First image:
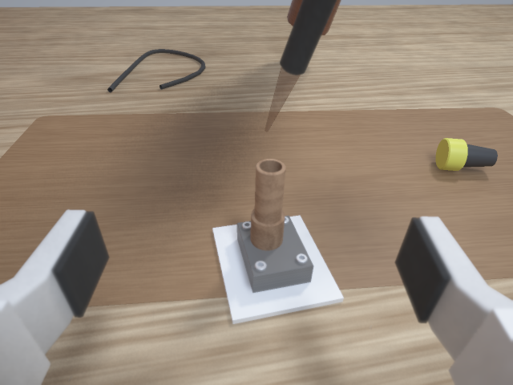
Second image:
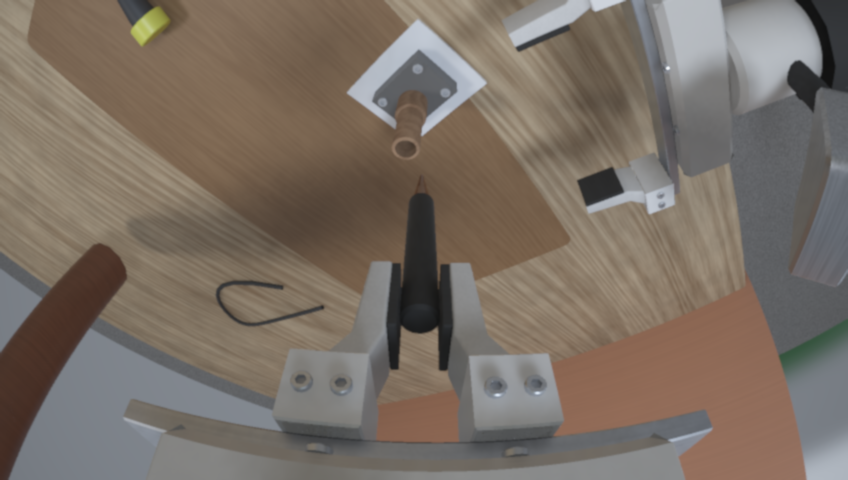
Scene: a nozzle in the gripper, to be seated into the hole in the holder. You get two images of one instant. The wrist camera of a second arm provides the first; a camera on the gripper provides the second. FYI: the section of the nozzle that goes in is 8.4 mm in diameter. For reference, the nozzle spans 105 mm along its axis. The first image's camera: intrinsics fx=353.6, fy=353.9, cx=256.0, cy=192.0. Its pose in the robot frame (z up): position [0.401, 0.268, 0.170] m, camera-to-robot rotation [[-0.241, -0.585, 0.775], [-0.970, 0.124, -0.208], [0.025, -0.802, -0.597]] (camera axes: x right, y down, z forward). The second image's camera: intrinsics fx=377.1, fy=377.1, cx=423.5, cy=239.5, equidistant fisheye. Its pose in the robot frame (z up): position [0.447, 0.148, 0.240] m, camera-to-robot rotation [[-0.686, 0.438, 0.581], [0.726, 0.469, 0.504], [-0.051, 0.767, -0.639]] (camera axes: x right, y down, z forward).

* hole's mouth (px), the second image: (405, 149)
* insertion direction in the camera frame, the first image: [-0.03, 0.80, 0.60]
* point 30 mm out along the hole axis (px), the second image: (400, 184)
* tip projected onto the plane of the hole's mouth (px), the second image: (424, 146)
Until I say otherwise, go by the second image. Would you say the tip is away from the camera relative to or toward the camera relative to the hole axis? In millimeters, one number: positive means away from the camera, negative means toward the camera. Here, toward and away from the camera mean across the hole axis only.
-3.4
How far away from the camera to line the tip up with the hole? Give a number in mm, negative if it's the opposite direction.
+3.4
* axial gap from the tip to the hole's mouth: 25.6 mm
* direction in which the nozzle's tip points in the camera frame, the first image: [-0.28, 0.61, 0.74]
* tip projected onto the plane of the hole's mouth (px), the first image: (264, 176)
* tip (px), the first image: (266, 130)
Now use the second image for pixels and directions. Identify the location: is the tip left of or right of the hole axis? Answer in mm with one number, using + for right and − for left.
+10.0
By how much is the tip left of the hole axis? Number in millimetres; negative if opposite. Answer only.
-10.0
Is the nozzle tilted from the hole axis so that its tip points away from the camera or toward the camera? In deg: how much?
away, 20°
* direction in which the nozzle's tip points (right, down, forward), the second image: [0.00, -0.51, 0.86]
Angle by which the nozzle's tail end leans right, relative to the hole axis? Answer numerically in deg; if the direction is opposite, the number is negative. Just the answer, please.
+1
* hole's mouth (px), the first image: (270, 166)
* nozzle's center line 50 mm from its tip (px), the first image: (309, 25)
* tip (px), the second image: (421, 176)
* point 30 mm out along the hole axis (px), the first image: (274, 112)
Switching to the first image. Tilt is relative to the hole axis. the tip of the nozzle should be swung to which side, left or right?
right
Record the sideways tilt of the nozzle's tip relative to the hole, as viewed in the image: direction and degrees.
Left, 16°
